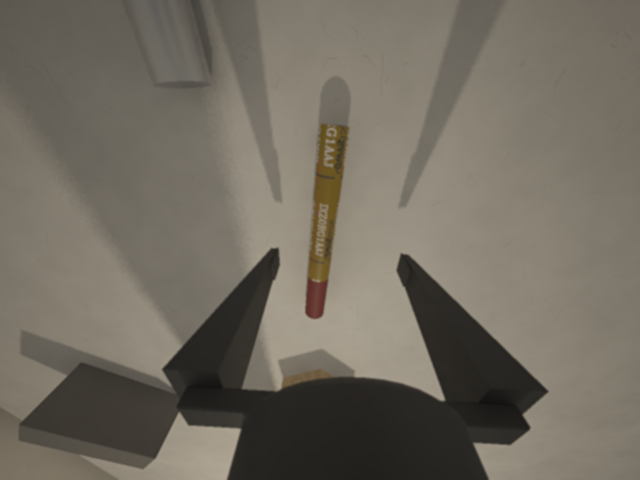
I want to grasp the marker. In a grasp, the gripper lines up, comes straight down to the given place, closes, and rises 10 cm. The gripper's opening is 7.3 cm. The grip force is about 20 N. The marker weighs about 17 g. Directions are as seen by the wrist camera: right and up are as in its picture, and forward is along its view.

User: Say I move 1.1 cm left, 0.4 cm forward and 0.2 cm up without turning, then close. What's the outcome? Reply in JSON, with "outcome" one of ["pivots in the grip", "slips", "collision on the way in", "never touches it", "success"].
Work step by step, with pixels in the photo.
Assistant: Open fingertips: (264, 252) and (378, 257)
Their height above the table: 2.1 cm
Way in: clear.
Between the pads: nothing. They close 0.5 cm short of it.
Answer: {"outcome": "never touches it"}
